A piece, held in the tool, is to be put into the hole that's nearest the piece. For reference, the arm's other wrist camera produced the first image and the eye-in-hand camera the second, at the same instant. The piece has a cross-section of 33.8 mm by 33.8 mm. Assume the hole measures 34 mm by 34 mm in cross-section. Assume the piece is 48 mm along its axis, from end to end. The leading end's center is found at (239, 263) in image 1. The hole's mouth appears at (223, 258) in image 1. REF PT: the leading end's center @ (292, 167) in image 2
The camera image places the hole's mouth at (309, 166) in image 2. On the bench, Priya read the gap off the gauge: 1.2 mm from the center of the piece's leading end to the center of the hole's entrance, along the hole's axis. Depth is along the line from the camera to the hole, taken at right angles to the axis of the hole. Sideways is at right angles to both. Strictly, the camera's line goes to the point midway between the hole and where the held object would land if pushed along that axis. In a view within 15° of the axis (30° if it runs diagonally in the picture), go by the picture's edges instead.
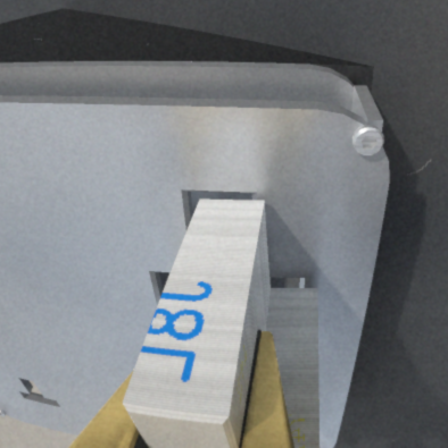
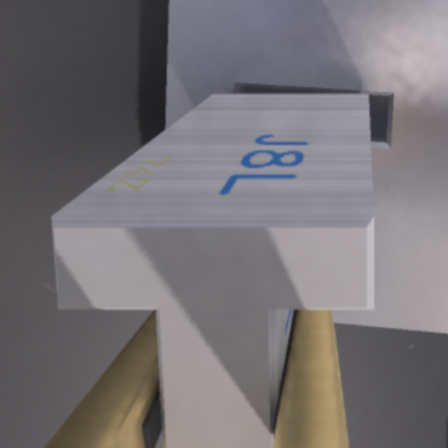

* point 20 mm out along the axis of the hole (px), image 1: (213, 329)
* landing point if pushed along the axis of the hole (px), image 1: (240, 259)
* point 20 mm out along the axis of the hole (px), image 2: (288, 211)
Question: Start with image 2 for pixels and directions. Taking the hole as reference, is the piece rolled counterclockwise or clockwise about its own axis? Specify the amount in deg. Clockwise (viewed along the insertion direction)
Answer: 3° counterclockwise
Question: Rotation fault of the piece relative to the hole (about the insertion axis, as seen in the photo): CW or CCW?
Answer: CCW
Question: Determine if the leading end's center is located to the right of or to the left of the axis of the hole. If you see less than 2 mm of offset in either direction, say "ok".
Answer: left
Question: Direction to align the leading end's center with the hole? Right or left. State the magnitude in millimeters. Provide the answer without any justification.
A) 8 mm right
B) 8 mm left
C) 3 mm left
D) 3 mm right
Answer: D
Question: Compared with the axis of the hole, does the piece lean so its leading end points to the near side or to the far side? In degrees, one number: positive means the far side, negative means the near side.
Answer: -1
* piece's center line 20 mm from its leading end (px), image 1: (225, 332)
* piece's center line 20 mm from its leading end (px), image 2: (273, 218)
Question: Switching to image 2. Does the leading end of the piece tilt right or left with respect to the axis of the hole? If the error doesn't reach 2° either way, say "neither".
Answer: left
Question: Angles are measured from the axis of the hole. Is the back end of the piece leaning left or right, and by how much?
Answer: Right, 4°
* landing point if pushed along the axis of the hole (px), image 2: (293, 165)
